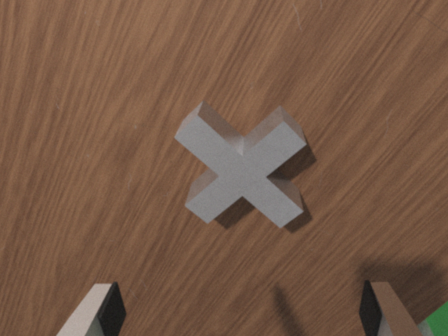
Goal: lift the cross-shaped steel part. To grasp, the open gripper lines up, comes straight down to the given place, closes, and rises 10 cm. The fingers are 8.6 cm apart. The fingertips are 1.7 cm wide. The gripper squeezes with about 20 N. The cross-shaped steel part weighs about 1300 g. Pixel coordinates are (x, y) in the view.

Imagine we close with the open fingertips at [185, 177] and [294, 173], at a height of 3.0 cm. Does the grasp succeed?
Yes.
